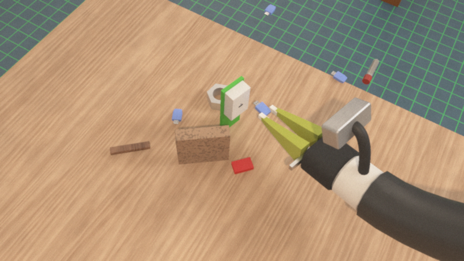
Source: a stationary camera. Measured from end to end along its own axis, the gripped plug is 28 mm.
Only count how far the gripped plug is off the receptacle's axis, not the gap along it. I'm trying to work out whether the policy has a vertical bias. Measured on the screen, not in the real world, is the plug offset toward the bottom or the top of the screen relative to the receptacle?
Top
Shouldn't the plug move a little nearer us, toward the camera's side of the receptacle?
Yes
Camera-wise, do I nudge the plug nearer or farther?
nearer
